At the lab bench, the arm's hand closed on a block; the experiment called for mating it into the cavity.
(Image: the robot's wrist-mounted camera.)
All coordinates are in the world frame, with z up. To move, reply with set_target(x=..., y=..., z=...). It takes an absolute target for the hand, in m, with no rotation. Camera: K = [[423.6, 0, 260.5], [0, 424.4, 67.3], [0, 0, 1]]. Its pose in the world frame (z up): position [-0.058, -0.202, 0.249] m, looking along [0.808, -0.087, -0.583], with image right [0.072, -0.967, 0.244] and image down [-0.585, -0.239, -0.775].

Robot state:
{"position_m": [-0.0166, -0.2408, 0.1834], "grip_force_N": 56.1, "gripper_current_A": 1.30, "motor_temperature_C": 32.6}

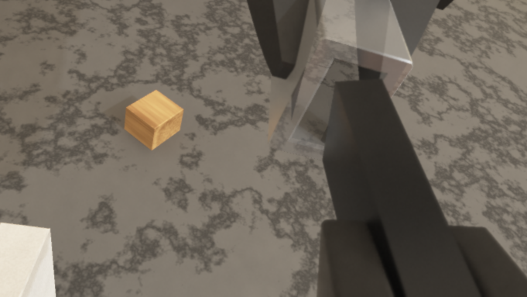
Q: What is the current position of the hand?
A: [-0.0166, -0.2408, 0.1834]
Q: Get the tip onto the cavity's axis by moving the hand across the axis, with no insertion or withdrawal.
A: set_target(x=-0.0163, y=-0.2401, z=0.1773)
